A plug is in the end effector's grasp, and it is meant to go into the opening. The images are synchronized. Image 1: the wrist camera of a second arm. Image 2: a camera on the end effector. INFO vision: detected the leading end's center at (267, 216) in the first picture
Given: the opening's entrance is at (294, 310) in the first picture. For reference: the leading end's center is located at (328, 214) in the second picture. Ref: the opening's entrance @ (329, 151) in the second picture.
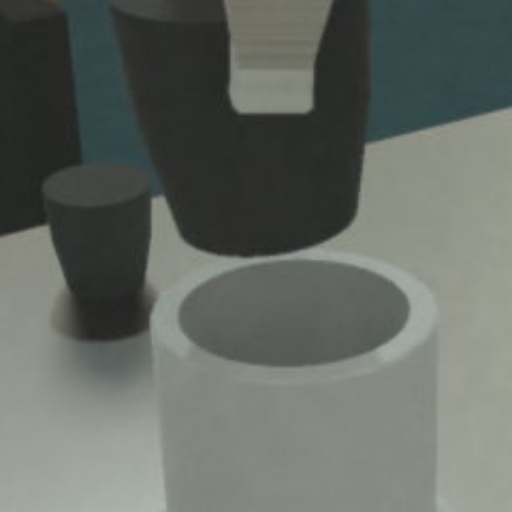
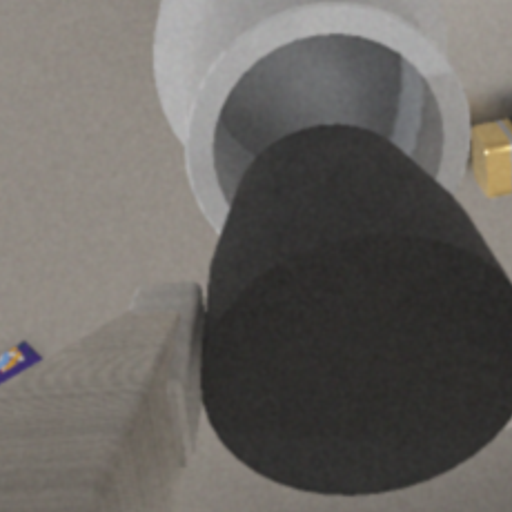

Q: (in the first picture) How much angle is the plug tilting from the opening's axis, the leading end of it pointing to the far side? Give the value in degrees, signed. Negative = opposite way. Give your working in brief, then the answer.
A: Leading end at (267, 216)
10 mm back along its center line: (257, 136)
If it were straight, that would be at (263, 135)
The difference has a component of 0.4 px to the near side
At about 3.34 px/mm, that's 0.4 / 3.34 = 0.1 mm
Its back end leans asin(0.1 / 10) = 1° that way, so its leading end points to the far side
Answer: 1
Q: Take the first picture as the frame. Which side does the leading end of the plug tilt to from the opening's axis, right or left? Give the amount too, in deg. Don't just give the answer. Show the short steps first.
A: Leading end at (267, 216)
10 mm back along its center line: (257, 136)
If it were straight, that would be at (263, 135)
The difference has a component of 6.4 px left
At about 8.76 px/mm, that's 6.4 / 8.76 = 0.7 mm
Its back end leans asin(0.7 / 10) = 4° that way, so its leading end points right
Answer: 4 degrees right
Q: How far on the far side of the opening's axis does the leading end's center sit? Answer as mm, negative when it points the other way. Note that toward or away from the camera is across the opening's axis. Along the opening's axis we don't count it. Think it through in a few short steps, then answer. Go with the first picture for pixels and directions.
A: The first picture: leading end at (267, 216), opening at (294, 310)
The second picture: leading end at (328, 214), opening at (329, 151)
Let g be the gap along the axis, d the offset away from the first picture's camera, and s the offset to the right in the first picture
s ≈ -2.7 mm
In the first picture it looks 11.1 mm out along the axis: 0.89 g + 0.46 d = 11.1
In the second picture it looks -2.1 mm across the axis (right is positive): -0.95 d + 0.32 s = -2.1
Solving: g = 11.8 mm, d = 1.3 mm
Answer: 1.3
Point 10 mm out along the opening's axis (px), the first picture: (291, 234)
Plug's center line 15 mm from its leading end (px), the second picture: (346, 290)
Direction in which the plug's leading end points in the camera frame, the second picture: [-0.08, -0.59, 0.80]
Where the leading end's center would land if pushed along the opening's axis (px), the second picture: (317, 172)
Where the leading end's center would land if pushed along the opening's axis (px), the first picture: (271, 306)
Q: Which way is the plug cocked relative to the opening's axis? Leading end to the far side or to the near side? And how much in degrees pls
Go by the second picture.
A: 4 degrees to the near side
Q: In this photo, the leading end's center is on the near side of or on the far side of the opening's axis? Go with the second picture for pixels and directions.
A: Far side
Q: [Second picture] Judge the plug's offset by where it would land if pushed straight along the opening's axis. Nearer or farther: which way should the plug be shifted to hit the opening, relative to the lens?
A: Nearer
